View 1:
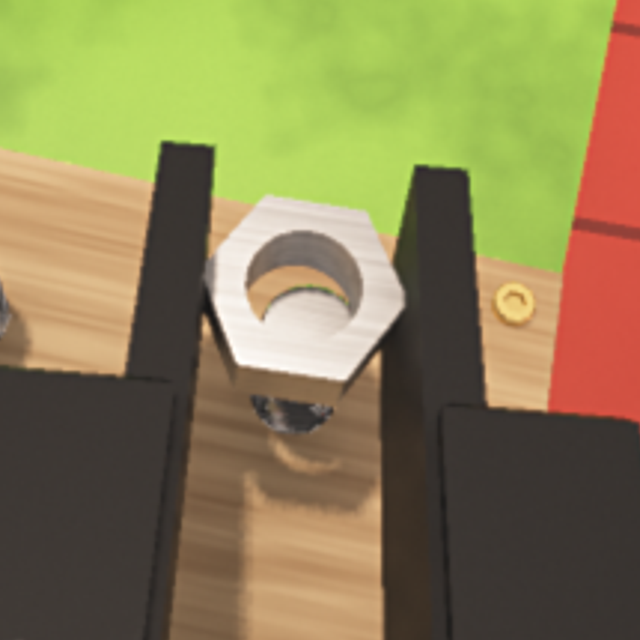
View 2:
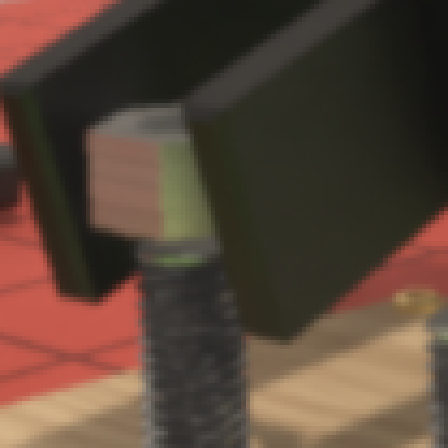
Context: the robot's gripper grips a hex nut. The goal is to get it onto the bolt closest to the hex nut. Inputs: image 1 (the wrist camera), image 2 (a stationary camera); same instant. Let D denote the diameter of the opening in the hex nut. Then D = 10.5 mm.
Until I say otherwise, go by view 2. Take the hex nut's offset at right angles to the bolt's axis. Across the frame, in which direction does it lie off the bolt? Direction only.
right
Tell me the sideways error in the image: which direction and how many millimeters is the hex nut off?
Right, 1 mm
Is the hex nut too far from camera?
No
